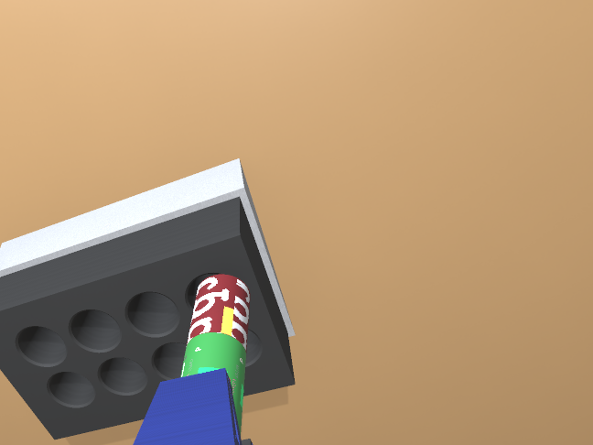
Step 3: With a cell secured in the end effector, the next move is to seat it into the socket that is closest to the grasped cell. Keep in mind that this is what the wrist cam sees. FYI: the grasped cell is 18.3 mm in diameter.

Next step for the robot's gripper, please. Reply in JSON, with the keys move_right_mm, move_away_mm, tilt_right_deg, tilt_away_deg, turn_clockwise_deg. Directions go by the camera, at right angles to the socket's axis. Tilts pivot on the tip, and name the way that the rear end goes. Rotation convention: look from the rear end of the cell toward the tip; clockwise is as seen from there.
{"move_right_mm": -3.4, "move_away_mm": 4.5, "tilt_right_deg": 3, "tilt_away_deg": -9, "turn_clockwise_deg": 0}
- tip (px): (223, 294)
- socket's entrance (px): (213, 297)
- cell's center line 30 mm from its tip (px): (214, 360)
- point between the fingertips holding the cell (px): (210, 419)
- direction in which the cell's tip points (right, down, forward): [0.12, -0.67, 0.73]
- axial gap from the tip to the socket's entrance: 4.5 mm
